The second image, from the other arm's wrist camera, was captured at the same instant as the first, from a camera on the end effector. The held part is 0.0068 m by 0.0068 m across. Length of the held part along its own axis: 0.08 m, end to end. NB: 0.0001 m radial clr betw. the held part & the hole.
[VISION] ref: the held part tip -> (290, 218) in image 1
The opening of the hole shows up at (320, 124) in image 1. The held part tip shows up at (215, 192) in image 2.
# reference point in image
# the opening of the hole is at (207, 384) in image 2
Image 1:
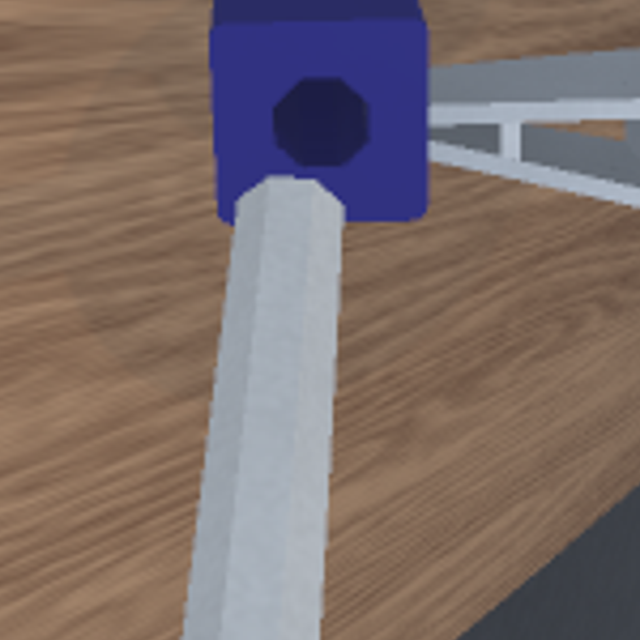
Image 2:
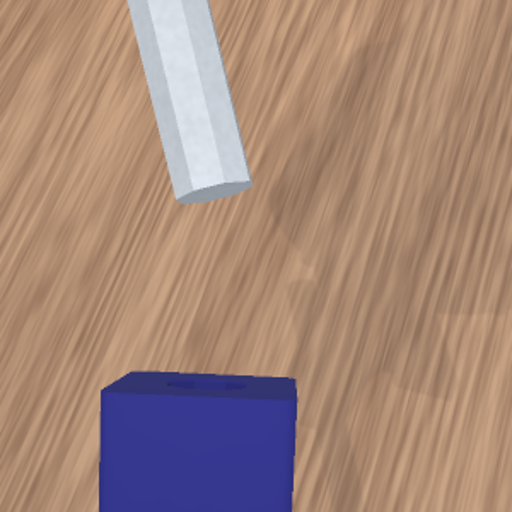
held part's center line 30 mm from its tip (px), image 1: (256, 593)
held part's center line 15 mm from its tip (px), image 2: (175, 27)
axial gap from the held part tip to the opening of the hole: 1.71 cm
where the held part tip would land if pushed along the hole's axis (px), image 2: (208, 380)
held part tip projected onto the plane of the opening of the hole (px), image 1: (287, 126)

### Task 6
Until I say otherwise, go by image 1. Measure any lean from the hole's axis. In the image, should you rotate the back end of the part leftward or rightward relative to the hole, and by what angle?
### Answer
Rightward, 5°

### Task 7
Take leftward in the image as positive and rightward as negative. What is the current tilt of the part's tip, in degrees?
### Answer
-5°

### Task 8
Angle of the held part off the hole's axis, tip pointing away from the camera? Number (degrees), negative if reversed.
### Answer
-16

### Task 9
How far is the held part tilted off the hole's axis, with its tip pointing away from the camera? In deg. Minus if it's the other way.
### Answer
-16

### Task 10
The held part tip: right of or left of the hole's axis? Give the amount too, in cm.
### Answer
left, 0.25 cm

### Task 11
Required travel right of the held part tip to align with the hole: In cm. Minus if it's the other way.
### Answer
0.25
